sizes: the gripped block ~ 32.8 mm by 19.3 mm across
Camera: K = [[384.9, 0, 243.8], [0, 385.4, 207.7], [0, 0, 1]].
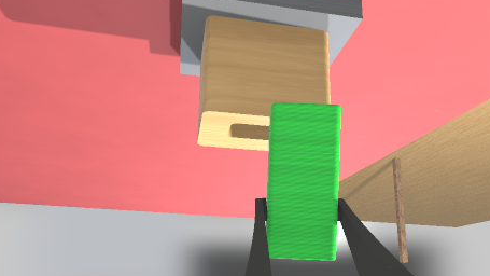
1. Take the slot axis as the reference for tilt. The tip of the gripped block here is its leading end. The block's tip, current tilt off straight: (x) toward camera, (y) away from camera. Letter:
x
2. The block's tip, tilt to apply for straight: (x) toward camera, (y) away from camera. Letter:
y
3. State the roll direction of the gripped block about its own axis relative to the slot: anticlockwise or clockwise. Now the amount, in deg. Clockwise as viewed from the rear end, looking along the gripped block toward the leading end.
10 deg anticlockwise
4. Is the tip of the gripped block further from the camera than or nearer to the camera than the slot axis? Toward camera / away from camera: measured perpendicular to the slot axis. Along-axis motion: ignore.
Nearer
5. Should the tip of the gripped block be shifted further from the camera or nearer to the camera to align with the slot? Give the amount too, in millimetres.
36.1 mm further
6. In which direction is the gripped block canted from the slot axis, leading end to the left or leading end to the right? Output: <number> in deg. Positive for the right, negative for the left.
+3
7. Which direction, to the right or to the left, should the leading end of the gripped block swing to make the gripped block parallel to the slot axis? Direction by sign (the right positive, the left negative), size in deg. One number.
-3
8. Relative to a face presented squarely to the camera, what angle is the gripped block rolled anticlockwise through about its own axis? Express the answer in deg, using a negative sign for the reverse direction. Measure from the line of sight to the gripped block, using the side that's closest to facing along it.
-8
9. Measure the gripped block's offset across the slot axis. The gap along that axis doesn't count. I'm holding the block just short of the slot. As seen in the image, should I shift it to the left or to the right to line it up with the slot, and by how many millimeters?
To the left, 25.1 mm
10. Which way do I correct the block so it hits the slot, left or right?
left
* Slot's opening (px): (257, 132)
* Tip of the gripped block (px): (304, 108)
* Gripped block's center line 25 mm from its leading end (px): (302, 160)
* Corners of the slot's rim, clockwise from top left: (231, 122), (289, 127), (280, 141), (226, 136)
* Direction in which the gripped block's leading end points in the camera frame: [0.04, -1.00, 0.01]
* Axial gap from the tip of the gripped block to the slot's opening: 4.1 mm
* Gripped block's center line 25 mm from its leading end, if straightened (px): (305, 157)
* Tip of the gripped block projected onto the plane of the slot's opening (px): (304, 101)
